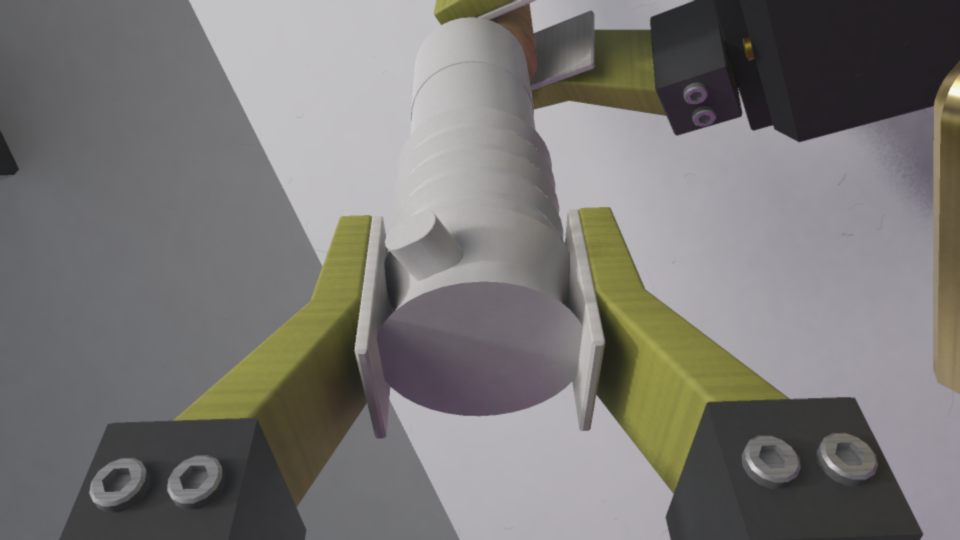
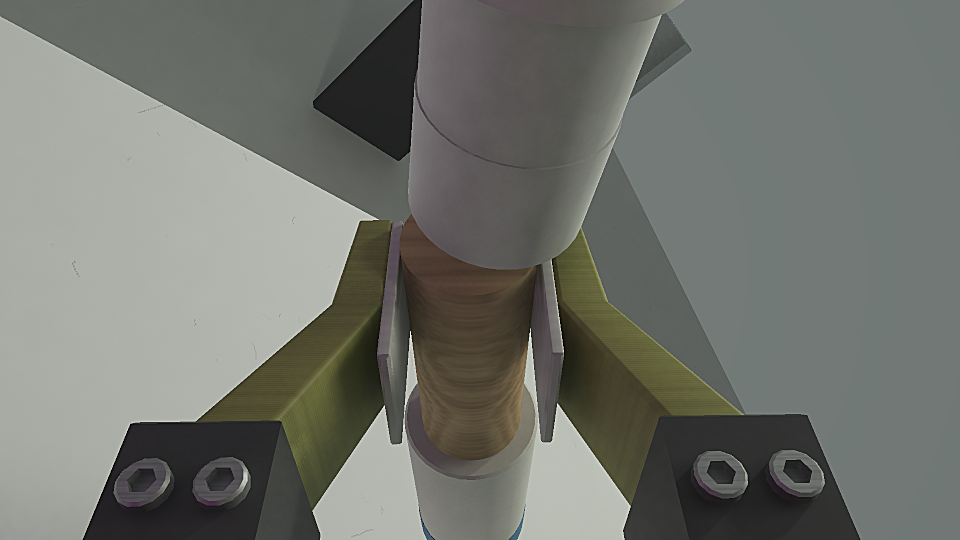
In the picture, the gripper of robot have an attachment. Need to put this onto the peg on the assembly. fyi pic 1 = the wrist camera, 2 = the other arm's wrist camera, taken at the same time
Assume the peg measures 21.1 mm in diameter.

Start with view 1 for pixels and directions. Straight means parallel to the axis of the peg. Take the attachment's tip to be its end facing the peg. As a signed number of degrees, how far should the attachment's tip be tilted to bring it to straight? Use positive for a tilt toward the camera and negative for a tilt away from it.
+8°
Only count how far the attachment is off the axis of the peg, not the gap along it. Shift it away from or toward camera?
Away
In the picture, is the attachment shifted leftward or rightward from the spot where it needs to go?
It's shifted leftward.
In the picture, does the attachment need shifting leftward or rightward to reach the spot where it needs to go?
It needs shifting rightward.
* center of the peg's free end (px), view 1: (493, 64)
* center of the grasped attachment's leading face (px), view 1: (471, 71)
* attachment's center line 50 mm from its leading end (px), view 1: (475, 205)
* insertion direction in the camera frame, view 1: [-0.03, -0.79, 0.61]
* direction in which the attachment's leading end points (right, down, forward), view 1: [-0.03, -0.70, 0.71]
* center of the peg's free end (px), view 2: (469, 239)
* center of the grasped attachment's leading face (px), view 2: (496, 198)
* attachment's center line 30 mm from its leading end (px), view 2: (534, 26)
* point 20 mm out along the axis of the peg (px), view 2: (468, 136)
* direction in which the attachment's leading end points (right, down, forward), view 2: [-0.13, 0.57, 0.81]
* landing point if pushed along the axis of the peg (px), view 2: (495, 219)
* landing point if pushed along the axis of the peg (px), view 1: (470, 59)
